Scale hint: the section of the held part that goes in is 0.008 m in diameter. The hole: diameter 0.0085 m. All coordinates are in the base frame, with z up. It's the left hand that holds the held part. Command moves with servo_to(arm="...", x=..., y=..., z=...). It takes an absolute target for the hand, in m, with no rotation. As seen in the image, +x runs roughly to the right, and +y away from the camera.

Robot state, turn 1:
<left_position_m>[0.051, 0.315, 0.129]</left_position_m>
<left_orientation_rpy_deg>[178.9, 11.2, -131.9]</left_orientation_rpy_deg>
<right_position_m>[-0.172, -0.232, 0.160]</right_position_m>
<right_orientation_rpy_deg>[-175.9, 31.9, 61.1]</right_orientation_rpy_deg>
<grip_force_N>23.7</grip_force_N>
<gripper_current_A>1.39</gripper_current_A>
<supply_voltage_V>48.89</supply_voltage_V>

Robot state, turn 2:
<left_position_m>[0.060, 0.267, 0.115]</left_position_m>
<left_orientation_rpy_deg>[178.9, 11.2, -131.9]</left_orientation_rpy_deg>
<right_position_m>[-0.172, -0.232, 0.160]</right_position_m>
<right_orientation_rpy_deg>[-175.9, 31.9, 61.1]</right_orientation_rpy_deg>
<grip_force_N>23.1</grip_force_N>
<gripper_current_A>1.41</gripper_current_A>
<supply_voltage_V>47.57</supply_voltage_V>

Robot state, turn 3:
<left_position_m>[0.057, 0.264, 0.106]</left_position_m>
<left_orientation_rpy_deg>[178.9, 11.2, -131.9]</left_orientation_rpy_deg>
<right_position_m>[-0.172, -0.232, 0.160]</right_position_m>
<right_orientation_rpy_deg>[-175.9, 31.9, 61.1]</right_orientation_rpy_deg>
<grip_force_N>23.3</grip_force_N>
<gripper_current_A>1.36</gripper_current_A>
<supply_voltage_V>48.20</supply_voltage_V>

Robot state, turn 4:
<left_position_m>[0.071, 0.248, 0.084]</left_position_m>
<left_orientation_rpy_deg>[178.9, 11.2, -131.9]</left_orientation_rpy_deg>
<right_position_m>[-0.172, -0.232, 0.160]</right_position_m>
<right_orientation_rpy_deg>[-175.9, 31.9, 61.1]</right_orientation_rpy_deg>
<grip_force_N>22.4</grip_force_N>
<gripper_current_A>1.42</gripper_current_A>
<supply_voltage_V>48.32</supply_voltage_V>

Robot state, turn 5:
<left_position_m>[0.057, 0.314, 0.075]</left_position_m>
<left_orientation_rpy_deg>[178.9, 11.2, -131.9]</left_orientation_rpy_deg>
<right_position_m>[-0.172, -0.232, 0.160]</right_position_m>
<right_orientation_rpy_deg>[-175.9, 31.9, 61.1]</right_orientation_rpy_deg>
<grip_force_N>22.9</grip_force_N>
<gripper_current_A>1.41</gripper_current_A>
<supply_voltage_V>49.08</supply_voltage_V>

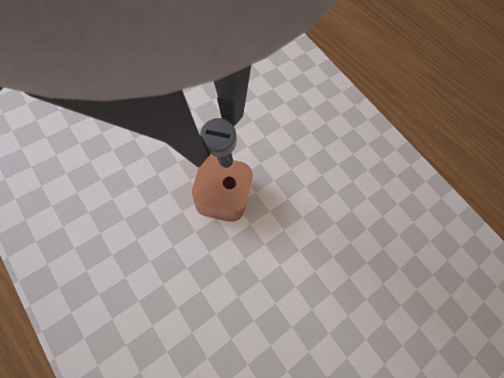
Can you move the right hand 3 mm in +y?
servo_to(arm="right", x=-0.172, y=-0.229, z=0.160)
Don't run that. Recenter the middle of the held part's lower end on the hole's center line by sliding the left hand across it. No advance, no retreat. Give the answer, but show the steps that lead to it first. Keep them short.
Now at [0.057, 0.314, 0.075]
Move by [0.002, -0.005, 0.000]
x: 0.057 + 0.002 = 0.059
y: 0.314 - 0.005 = 0.309
z: 0.075 + 0.000 = 0.075
Answer: servo_to(arm="left", x=0.059, y=0.309, z=0.075)
